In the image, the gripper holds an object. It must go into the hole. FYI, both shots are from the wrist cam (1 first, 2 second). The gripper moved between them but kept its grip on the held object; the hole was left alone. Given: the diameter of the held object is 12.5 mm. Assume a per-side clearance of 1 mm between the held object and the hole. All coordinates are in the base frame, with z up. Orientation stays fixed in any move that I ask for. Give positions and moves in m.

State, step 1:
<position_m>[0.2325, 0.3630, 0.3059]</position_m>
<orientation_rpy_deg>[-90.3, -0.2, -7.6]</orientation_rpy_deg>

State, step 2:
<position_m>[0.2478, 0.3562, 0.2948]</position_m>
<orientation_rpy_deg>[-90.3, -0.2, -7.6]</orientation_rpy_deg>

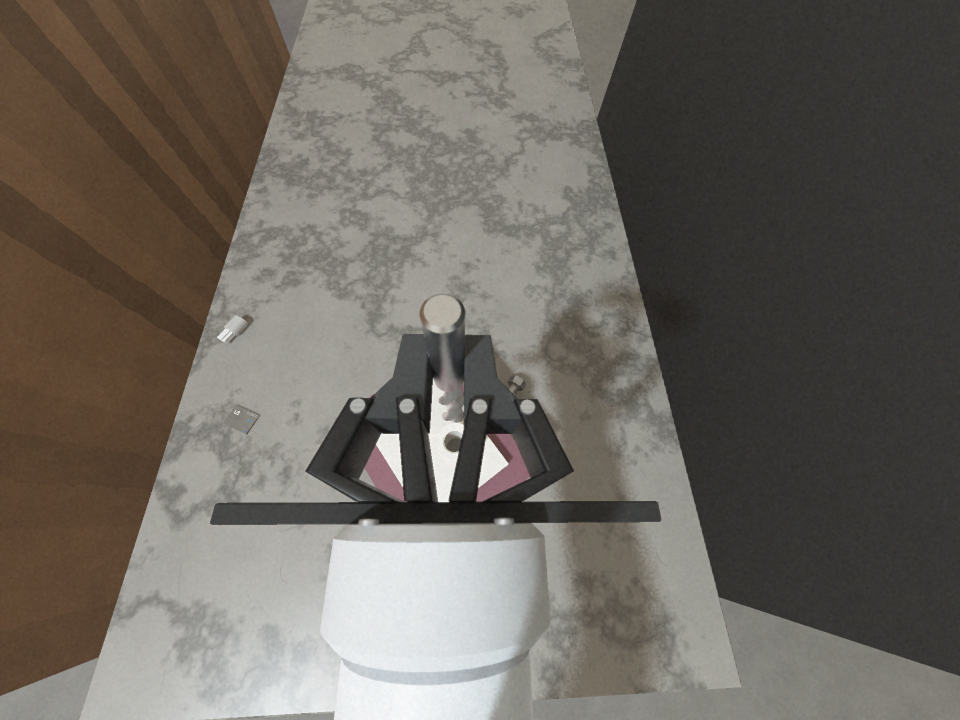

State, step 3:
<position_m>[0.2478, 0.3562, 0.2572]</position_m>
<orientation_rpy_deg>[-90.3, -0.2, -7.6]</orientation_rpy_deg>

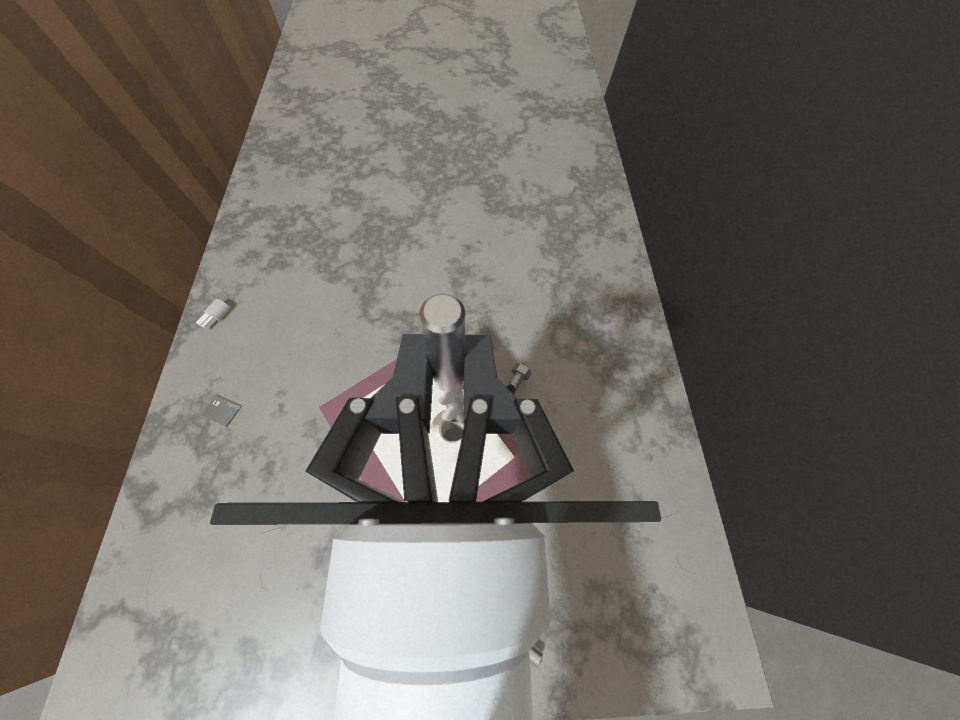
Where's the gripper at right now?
[0.2478, 0.3562, 0.2572]

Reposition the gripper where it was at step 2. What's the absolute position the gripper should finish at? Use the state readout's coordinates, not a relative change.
[0.2478, 0.3562, 0.2948]
